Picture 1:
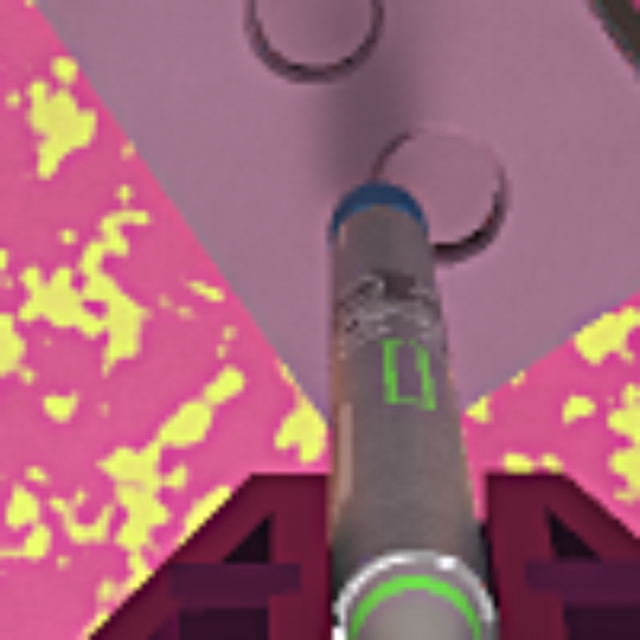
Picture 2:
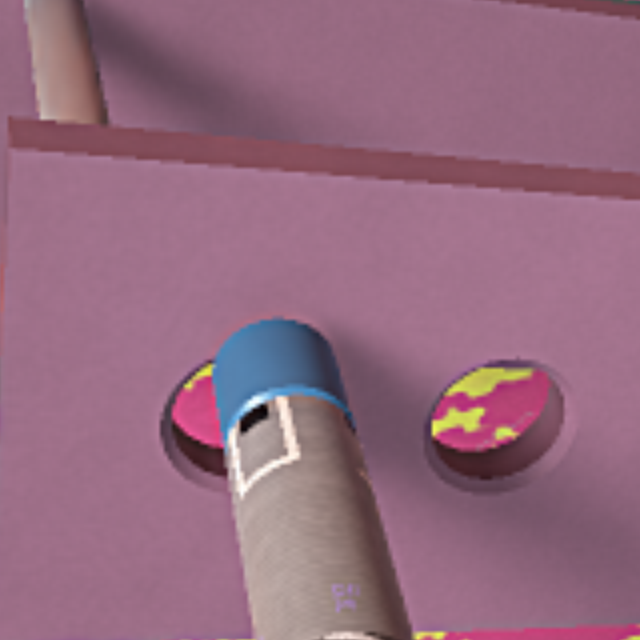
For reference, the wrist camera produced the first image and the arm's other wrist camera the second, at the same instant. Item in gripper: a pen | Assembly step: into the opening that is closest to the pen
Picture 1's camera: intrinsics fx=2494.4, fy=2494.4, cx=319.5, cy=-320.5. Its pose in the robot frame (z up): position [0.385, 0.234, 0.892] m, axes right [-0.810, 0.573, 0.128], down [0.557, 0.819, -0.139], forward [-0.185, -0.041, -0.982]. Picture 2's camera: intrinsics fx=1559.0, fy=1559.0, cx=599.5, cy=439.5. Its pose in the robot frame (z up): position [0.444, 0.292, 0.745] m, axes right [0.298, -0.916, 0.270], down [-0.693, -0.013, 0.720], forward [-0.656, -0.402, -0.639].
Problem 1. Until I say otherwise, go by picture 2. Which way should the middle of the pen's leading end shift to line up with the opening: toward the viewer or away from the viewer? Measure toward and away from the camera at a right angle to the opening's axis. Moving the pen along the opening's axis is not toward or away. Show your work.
Leading end at [273, 364], opening at [249, 424]
Gap along the axis ≈ 1.4 mm
Pushed straight in, it lands at [270, 354]
Its miss has a component of 61.2 px toward the viewer
Scale that way ≈ 11.32 px/mm
Offset = 61.2 / 11.32 = 5.4 mm
Final answer: away
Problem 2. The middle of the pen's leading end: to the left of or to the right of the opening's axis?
right
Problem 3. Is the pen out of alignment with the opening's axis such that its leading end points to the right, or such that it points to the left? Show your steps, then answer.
Leading end at [273, 364]
20 mm back along its center line: [311, 535]
If it were straight, that would be at [327, 529]
The difference has a component of 16.5 px to the left
At about 16.26 px/mm, that's 16.5 / 16.26 = 1.0 mm
Its back end leans asin(1.0 / 20) = 3° that way, so its leading end points to the right
Final answer: right
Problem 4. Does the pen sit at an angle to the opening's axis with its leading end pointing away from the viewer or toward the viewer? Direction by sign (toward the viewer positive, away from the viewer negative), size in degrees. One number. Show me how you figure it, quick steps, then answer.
Leading end at [273, 364]
20 mm back along its center line: [311, 535]
If it were straight, that would be at [327, 529]
The difference has a component of 1.4 px away from the viewer
At about 12.41 px/mm, that's 1.4 / 12.41 = 0.1 mm
Its back end leans asin(0.1 / 20) = 0° that way
Final answer: 0
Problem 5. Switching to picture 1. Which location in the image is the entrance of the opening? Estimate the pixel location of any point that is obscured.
[438, 194]
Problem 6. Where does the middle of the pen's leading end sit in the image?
[378, 228]
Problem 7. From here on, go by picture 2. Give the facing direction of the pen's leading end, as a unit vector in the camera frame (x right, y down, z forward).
[-0.28, -0.57, 0.77]
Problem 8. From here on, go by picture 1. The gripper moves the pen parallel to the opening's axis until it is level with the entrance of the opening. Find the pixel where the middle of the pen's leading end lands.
[378, 225]
